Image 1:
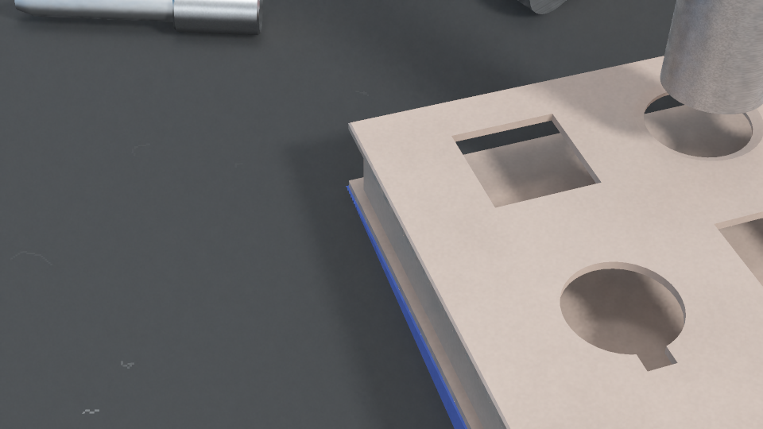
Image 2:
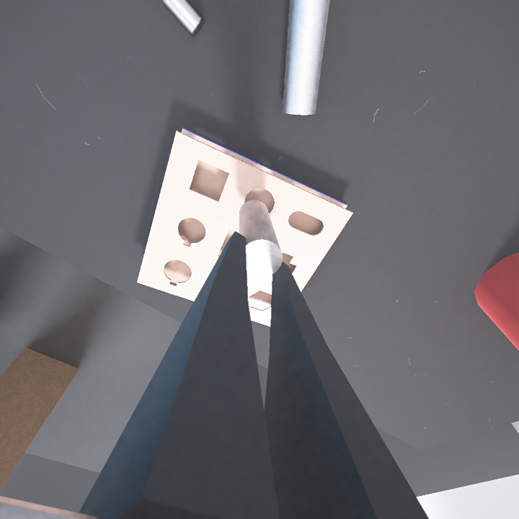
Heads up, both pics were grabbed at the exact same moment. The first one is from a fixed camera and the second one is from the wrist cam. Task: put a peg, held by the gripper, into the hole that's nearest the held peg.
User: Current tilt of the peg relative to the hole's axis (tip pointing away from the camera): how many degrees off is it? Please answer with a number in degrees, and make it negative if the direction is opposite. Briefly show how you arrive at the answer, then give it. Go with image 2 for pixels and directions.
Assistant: Tip at [253, 214]
50 mm back along its center line: [259, 247]
If it were straight, that would be at [251, 250]
The difference has a component of 3.0 px closer to the camera
At about 1.74 px/mm, that's 3.0 / 1.74 = 1.7 mm
Its rear end leans asin(1.7 / 50) = 2° that way, so its tip points farther from the camera
So: +2
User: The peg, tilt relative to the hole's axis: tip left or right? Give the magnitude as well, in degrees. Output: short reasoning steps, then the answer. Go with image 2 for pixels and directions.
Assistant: Tip at [253, 214]
50 mm back along its center line: [259, 247]
If it were straight, that would be at [251, 250]
The difference has a component of 7.2 px right
At about 1.98 px/mm, that's 7.2 / 1.98 = 3.6 mm
Its rear end leans asin(3.6 / 50) = 4° that way, so its tip points left
So: Left, 4°
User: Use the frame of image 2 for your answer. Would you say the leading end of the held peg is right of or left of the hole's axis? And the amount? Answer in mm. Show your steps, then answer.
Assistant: Tip at [253, 214], hole at [259, 203]
Gap along the axis ≈ 12.5 mm
Pushed straight in, it lands at [254, 208]
Its miss has a component of 5.4 px left
Scale that way ≈ 1.41 px/mm
Offset = 5.4 / 1.41 = 3.8 mm
So: Left, 3.8 mm
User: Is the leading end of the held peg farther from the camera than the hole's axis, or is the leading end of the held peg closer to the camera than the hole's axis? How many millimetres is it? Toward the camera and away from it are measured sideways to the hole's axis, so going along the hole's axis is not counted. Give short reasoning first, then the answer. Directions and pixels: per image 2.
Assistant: Image 2: tip at [253, 214], hole at [259, 203]
Image 1: tip at [713, 84], hole at [698, 118]
Let g be the gap along the axis, d the offset away from image 2's camera, and s the offset to the right in image 2
s ≈ -3.8 mm
In image 2 it looks 7.2 mm out along the axis: 0.32 g + 0.95 d + 0.03 s = 7.2
In image 1 it looks 6.9 mm out along the axis: 0.79 g - 0.3 d + 0.53 s = 6.9
Solving: g = 12.6 mm, d = 3.5 mm
So: Farther, 3.5 mm
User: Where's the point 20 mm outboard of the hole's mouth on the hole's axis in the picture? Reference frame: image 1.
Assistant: [718, 35]
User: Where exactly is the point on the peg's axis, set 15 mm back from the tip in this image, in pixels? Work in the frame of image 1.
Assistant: [731, 14]
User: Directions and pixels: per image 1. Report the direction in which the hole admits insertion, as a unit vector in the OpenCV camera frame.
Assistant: [-0.01, 0.73, 0.69]
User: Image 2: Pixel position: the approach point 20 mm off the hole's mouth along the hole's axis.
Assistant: [259, 213]
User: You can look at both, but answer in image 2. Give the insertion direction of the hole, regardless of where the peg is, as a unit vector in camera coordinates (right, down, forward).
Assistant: [0.00, -0.51, 0.86]
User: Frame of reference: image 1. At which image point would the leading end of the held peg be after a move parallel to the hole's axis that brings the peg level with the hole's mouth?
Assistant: [701, 135]
